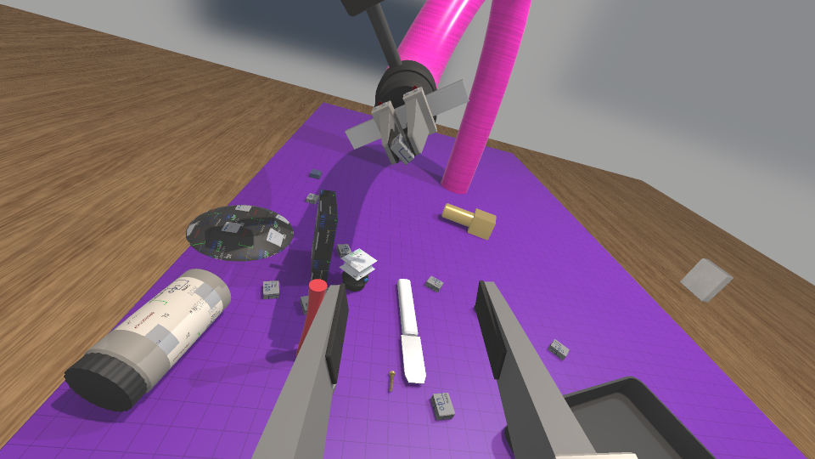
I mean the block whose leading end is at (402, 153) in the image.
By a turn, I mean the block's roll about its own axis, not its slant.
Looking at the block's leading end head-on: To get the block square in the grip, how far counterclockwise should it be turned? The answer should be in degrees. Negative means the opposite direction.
-18
